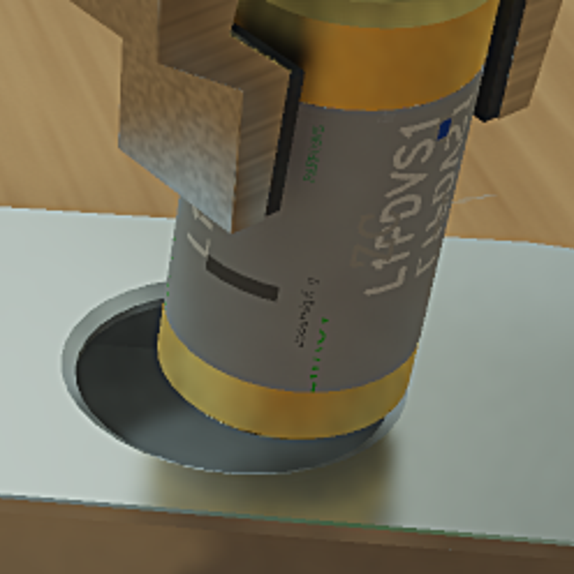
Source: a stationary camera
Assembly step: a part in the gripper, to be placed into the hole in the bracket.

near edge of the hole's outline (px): (218, 462)
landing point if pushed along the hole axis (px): (276, 398)
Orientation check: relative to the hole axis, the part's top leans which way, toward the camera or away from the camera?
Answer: toward
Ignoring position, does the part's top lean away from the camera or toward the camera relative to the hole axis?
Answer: toward
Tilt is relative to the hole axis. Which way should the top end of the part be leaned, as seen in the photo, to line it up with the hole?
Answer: Left
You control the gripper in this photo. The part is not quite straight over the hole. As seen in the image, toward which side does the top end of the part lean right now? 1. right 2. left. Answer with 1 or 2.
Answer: 1
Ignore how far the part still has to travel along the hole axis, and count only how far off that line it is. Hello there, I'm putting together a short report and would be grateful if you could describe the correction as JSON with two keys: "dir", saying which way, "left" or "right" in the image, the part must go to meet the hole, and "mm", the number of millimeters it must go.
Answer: {"dir": "left", "mm": 6.1}
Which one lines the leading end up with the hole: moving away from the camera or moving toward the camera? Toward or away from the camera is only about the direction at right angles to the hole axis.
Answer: away
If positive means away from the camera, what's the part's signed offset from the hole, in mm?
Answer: -5.1 mm
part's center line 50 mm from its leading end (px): (343, 41)
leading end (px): (280, 368)
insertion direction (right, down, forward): [0.03, 0.77, 0.63]
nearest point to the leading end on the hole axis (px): (236, 341)
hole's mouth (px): (232, 371)
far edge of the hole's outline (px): (245, 287)
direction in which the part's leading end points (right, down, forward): [0.02, 0.72, 0.69]
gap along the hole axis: 4.8 mm
